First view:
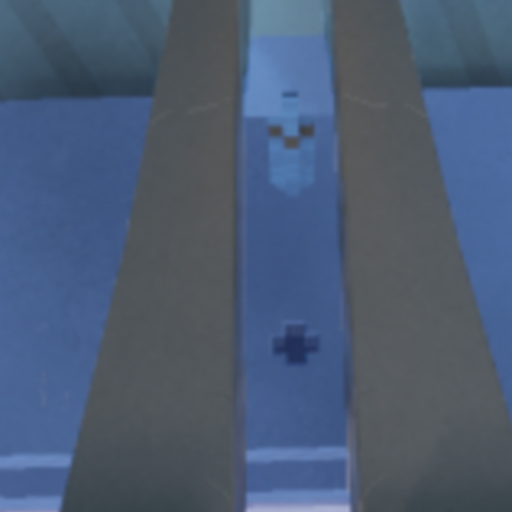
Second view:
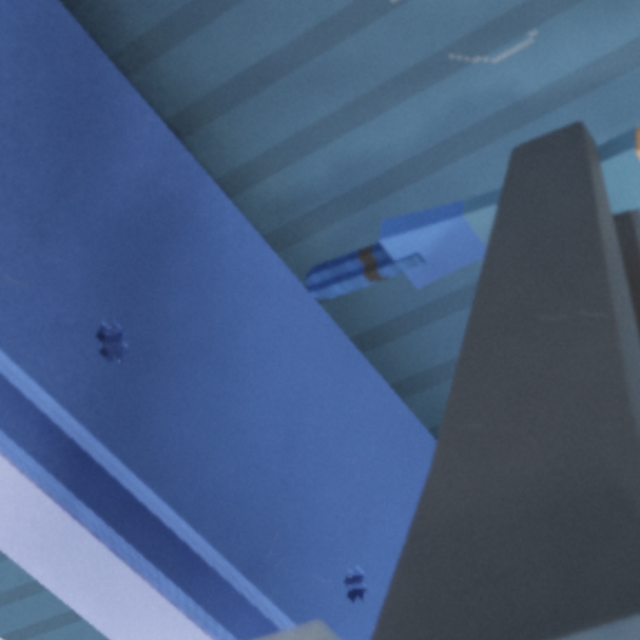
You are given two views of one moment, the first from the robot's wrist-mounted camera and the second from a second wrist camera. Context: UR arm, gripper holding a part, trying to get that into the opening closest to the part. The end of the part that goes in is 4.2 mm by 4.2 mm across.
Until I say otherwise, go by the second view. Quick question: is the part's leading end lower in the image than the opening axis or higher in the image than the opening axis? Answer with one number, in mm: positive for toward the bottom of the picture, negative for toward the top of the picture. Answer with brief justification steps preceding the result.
Leading end at (311, 286), opening at (112, 342)
Gap along the axis ≈ 29.2 mm
Pushed straight in, it lands at (122, 324)
Its miss has a component of 15.3 px toward the top of the picture
Scale that way ≈ 8.06 px/mm
Offset = 15.3 / 8.06 = 1.9 mm
=> -1.9

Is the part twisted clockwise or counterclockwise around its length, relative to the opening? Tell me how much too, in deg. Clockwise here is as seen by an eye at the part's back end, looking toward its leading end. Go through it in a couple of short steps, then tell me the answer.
Across its leading end, its midline runs from (304, 278) to (317, 293)
Matched to the opening, that would run from (304, 278) to (317, 293)
So it's rolled about 0°
=> 0°

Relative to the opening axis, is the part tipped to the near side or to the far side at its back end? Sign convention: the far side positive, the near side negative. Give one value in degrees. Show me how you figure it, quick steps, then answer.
If it were straight, the part would be seen about 54° from end-on
It's seen about 62° from end-on
Its back end leans 62 - 54 = 8° to the far side, so its leading end points to the near side
=> 8

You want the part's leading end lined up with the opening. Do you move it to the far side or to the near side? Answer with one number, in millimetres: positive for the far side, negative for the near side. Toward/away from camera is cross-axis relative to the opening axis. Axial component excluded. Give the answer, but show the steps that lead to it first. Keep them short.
The second view: leading end at (311, 286), opening at (112, 342)
The first view: leading end at (292, 185), opening at (295, 343)
Let g be the gap along the axis, d the offset away from the second view's camera, and s the offset downward in the second view
s ≈ -1.9 mm
In the second view it looks 23.1 mm out along the axis: 0.73 g + 0.68 d = 23.1
In the first view it looks 0.3 mm across the axis (right is positive): 0.68 d + 0.73 s = 0.3
Solving: g = 29.3 mm, d = 2.5 mm
=> -2.5

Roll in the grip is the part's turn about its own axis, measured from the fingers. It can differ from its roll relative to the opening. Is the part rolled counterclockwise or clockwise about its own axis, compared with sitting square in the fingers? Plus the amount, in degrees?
0°

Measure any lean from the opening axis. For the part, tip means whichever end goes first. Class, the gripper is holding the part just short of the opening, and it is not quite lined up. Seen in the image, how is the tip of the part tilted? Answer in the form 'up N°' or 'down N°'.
down 7°

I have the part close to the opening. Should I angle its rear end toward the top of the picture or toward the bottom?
Bottom
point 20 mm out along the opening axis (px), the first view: (292, 257)
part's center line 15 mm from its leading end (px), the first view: (289, 79)
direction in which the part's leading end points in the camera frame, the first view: [0.02, 0.69, 0.73]
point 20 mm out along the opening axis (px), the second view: (239, 317)
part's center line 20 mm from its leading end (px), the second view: (460, 232)
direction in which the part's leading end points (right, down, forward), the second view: [-0.89, 0.30, 0.33]
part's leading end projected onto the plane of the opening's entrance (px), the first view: (296, 317)
